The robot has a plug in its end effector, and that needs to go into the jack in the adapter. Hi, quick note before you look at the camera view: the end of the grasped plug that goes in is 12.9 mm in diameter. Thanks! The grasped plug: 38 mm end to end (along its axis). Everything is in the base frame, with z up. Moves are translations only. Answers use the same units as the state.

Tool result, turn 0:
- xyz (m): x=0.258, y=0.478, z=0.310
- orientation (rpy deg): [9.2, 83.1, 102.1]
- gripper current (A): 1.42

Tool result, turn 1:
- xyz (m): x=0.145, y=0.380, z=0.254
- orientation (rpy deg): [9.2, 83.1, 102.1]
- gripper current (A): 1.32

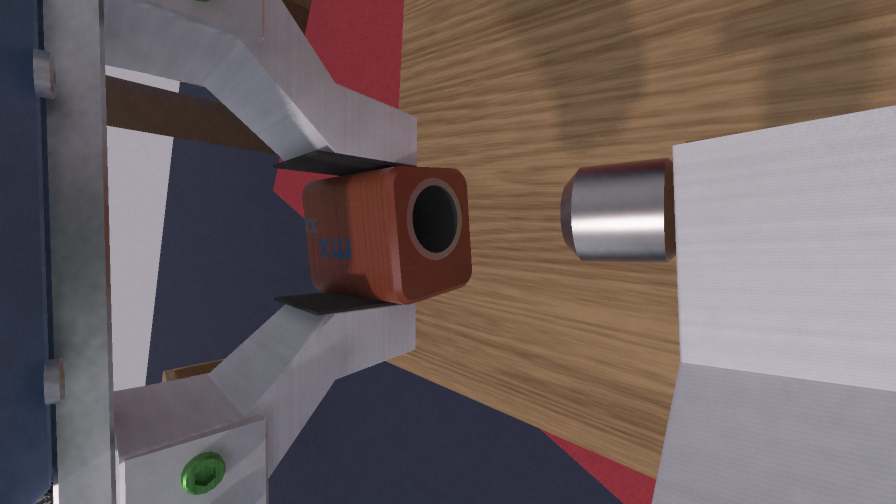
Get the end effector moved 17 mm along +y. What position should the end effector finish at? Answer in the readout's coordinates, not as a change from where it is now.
x=0.145, y=0.397, z=0.254
